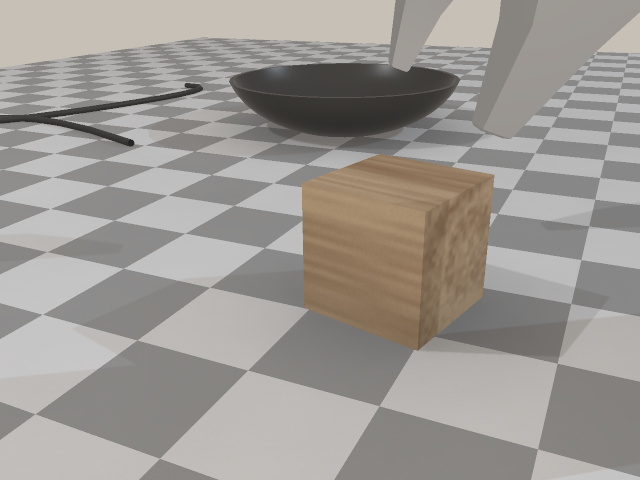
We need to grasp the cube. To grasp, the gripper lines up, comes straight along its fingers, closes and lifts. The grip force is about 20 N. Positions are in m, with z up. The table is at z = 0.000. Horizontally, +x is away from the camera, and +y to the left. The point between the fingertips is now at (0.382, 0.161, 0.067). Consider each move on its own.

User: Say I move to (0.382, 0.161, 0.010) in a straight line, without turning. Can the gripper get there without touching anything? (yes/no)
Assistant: yes

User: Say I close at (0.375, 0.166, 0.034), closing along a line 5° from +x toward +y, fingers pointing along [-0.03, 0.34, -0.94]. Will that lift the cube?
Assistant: No

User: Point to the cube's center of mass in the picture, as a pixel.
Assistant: (397, 242)

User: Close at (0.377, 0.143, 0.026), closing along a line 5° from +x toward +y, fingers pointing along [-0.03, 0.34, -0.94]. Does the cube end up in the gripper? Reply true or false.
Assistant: false

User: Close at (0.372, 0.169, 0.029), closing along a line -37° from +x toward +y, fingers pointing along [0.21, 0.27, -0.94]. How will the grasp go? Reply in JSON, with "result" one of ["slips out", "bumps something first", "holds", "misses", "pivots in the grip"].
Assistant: {"result": "holds"}

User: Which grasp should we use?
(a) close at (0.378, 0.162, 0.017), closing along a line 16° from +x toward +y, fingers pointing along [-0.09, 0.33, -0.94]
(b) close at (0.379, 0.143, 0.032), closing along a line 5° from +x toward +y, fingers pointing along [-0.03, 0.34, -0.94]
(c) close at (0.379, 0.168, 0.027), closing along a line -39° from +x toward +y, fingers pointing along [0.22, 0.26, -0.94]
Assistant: (c)

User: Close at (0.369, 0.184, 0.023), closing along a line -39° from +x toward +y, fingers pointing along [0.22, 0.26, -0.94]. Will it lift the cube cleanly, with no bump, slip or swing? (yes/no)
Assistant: yes

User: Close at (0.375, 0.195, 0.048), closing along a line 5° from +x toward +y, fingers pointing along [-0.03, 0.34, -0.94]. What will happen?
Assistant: The fingers miss it, and close on air.
